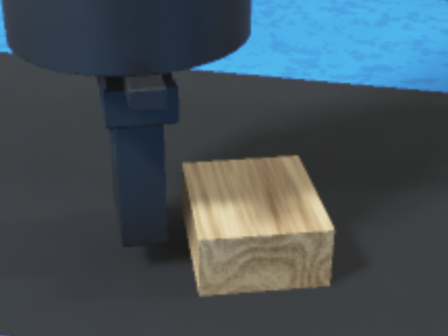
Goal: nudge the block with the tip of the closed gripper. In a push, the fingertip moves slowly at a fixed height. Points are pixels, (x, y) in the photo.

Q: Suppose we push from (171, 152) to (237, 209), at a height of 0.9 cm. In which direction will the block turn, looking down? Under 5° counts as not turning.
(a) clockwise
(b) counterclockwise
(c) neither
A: c
